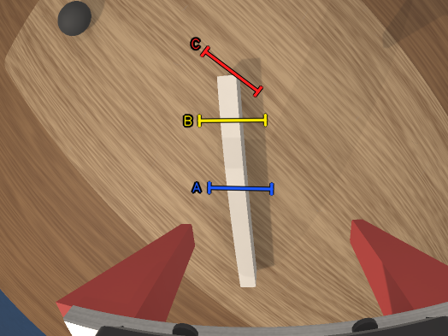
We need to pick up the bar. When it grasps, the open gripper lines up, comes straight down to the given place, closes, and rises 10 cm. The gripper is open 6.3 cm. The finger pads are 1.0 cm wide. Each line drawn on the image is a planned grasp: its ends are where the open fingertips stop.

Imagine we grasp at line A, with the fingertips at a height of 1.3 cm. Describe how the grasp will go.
It's held firmly, and lifts cleanly.
